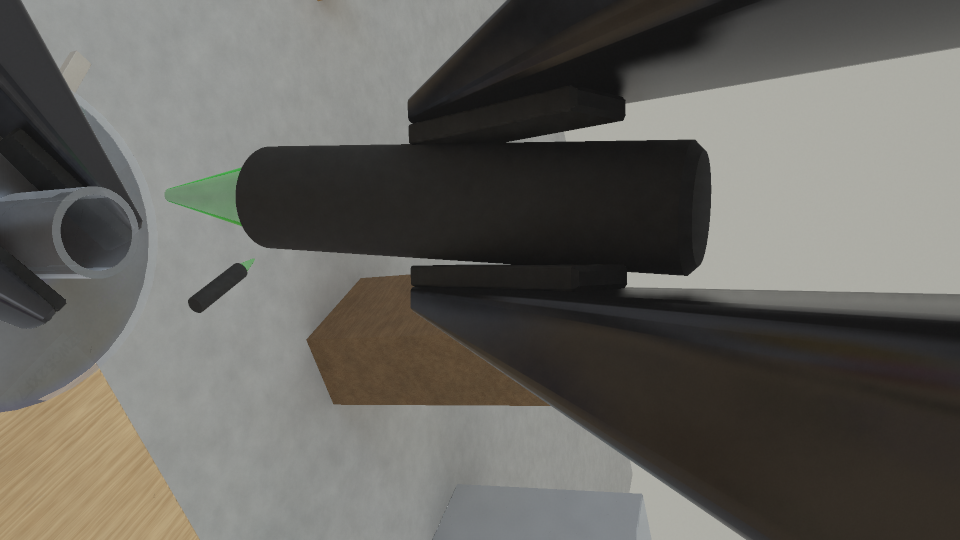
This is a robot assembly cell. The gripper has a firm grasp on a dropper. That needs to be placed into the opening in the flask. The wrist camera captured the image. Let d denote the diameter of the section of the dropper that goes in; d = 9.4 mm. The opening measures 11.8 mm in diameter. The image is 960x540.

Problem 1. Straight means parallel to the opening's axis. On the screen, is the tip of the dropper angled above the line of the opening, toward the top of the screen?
Yes

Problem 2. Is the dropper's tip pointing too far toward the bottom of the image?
No

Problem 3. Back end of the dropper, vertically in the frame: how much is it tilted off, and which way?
4°, down

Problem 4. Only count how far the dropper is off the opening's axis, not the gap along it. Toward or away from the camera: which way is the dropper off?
Toward the camera

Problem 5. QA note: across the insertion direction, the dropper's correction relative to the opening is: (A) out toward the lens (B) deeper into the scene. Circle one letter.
B

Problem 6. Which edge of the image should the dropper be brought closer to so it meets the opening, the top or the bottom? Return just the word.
bottom
